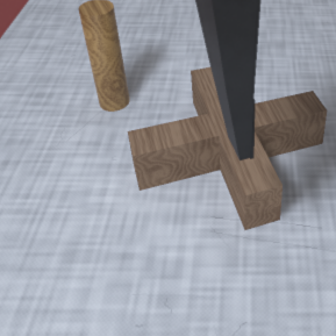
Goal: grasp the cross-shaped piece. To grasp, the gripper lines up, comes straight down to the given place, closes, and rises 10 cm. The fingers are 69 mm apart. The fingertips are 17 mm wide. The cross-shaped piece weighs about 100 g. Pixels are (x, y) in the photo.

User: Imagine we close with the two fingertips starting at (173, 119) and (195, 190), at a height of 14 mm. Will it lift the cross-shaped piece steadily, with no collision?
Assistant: Yes
